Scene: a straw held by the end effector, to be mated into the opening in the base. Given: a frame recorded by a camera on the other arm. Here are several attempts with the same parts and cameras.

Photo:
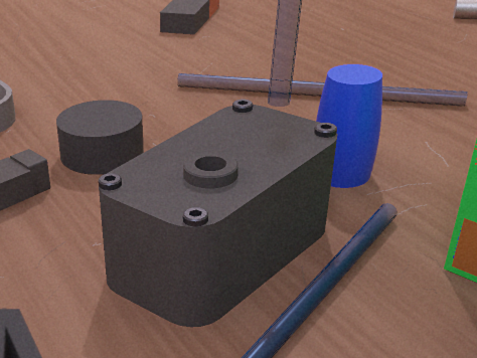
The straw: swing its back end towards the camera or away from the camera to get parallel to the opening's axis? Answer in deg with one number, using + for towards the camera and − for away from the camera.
3
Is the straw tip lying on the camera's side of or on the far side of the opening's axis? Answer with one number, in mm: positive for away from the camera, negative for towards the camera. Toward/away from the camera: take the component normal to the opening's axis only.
7.6
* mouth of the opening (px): [210, 163]

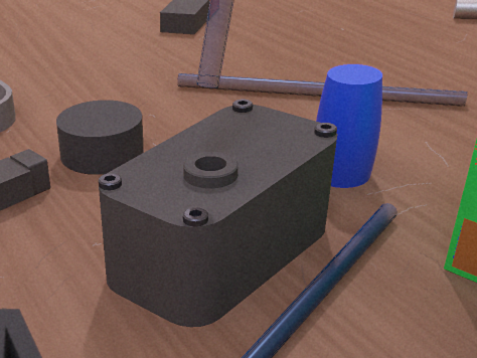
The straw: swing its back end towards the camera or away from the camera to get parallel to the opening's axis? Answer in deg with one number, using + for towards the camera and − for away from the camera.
13
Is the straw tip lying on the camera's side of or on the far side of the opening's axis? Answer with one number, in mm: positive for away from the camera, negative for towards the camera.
1.3
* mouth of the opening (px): [210, 163]

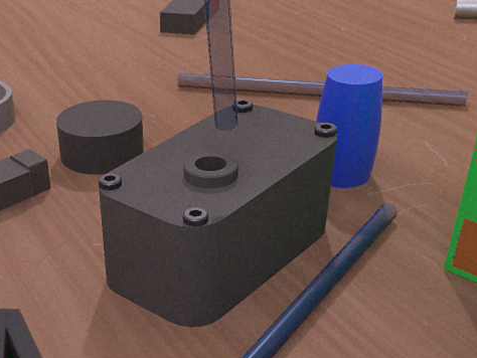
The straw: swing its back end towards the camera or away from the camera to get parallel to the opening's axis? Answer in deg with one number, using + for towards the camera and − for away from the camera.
-7
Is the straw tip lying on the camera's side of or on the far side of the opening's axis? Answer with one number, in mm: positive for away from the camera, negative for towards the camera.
-6.9
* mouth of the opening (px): [210, 163]

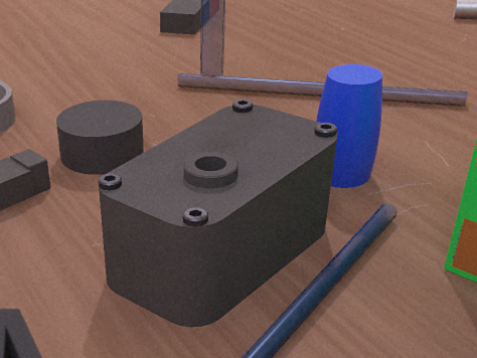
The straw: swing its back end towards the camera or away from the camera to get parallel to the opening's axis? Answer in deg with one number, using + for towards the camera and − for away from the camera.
0
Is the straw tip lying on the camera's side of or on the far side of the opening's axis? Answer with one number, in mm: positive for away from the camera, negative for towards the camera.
-0.8
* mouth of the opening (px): [210, 163]

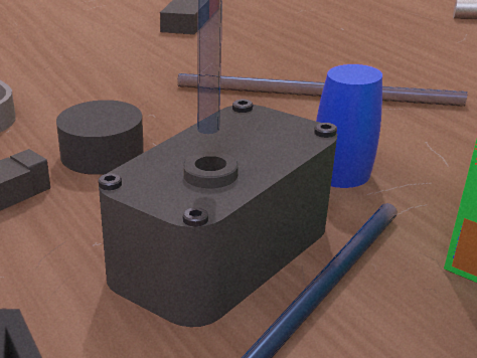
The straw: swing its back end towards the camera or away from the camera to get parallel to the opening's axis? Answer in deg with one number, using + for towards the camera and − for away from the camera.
0
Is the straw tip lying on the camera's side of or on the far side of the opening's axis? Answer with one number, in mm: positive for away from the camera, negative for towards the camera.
-1.3
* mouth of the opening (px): [210, 163]

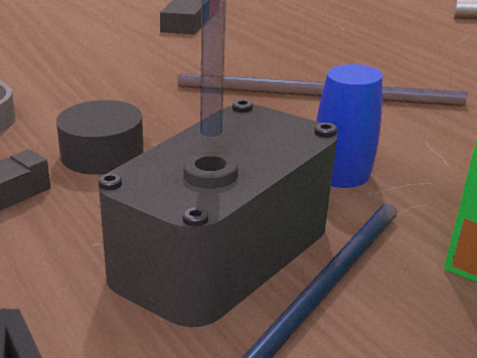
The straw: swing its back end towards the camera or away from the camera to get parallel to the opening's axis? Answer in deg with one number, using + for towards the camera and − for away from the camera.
0
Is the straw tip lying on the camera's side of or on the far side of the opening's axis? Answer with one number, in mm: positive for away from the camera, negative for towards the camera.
0.0
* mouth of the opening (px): [210, 163]

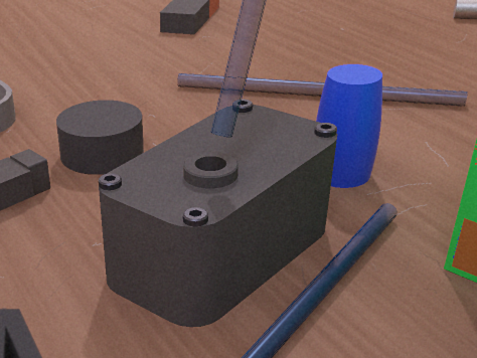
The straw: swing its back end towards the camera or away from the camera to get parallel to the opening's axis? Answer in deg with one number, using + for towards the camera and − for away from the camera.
17
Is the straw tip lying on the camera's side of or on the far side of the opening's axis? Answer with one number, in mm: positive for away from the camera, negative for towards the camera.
-2.2
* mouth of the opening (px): [210, 163]

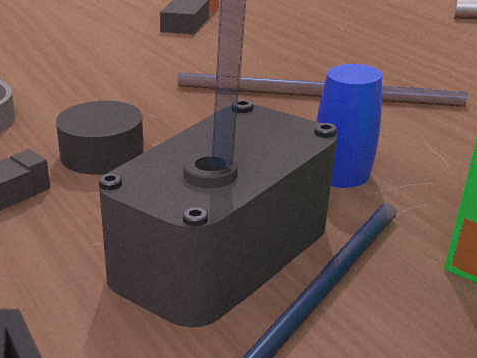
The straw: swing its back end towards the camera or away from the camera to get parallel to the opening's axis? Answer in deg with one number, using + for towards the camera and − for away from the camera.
-2
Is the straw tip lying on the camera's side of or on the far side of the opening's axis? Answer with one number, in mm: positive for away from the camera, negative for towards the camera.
-3.1
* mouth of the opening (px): [210, 163]
